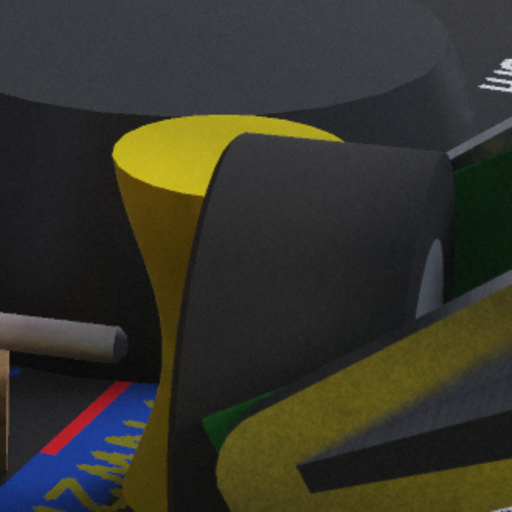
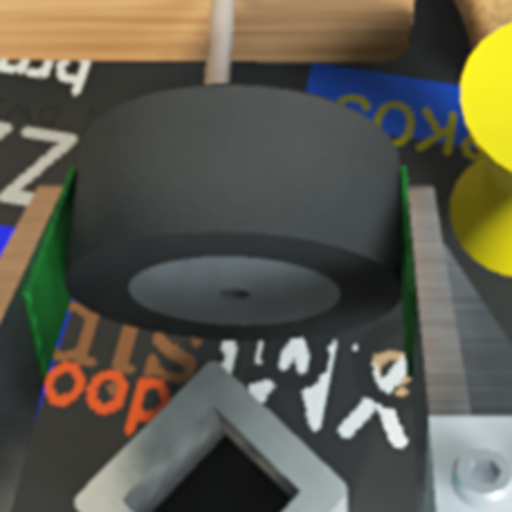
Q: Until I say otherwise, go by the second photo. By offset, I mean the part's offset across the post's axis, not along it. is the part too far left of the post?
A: no

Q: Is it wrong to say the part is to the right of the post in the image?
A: No

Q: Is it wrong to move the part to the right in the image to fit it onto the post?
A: Yes

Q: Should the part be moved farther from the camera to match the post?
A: No

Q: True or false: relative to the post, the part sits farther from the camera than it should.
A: True

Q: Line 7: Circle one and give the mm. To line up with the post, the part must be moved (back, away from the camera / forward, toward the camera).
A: Forward, toward the camera, 1.6 mm
